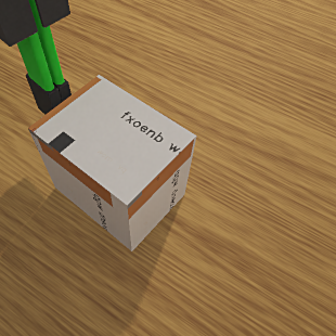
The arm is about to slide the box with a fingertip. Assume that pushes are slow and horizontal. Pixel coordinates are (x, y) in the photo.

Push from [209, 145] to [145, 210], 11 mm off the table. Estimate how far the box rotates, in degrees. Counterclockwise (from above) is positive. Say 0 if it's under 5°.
-45
